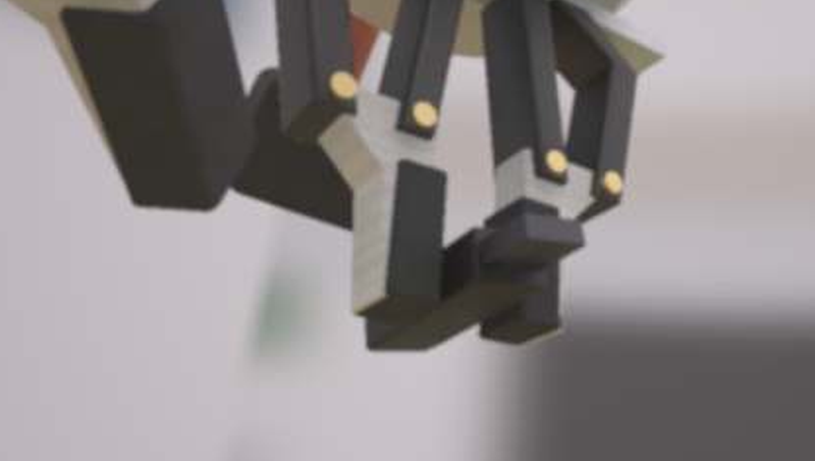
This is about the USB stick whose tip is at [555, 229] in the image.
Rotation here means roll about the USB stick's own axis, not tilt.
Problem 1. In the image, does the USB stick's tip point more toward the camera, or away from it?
toward
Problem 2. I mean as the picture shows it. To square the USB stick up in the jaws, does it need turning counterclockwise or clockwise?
clockwise
